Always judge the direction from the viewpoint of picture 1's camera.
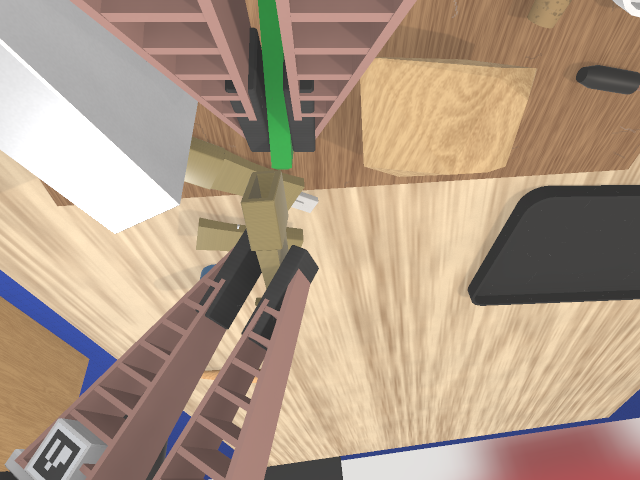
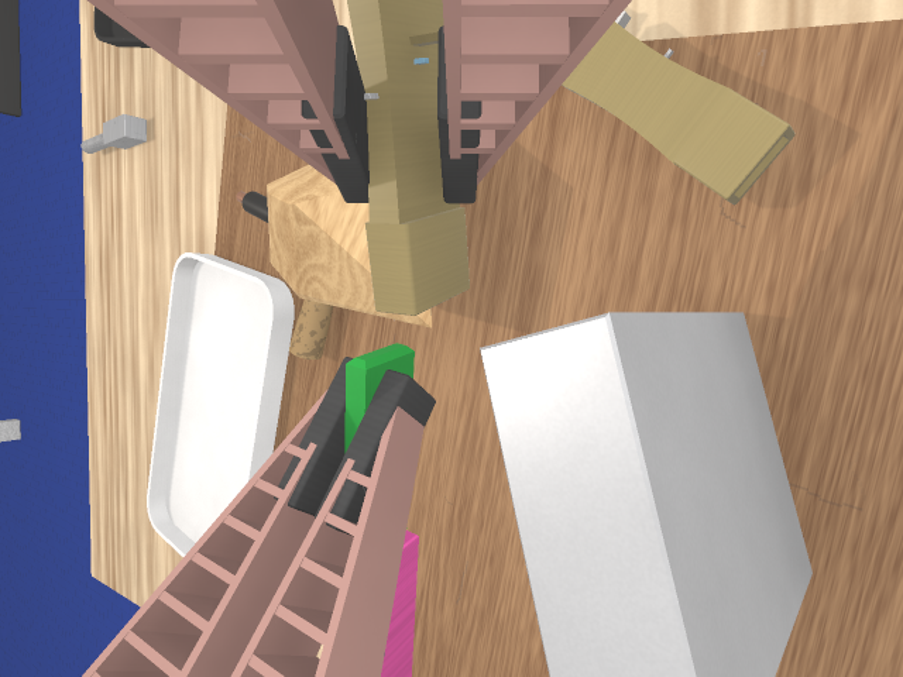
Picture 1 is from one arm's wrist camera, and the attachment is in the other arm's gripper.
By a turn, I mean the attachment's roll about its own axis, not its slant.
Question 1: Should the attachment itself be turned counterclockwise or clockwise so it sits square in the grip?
Clockwise
